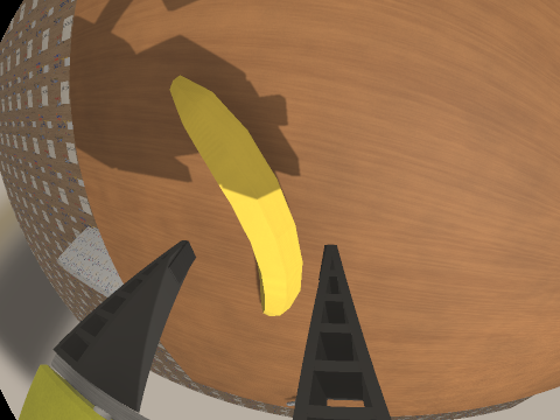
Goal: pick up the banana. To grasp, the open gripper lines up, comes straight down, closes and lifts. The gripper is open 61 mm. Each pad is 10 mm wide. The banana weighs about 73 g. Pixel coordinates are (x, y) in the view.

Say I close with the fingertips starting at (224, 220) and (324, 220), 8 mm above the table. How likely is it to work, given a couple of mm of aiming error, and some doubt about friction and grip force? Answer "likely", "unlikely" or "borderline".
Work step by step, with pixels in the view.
Way in: clear.
The fingers overlap it by 18 mm from their tips.
Width at the pads: 29 mm
Once gripped, the pads press on it about 5° from head-on.
Weight: about 73 g
Center of mass: (256, 226), 9 mm horizontally from the middle of where it's gripped
The pads can hold that.
Answer: likely
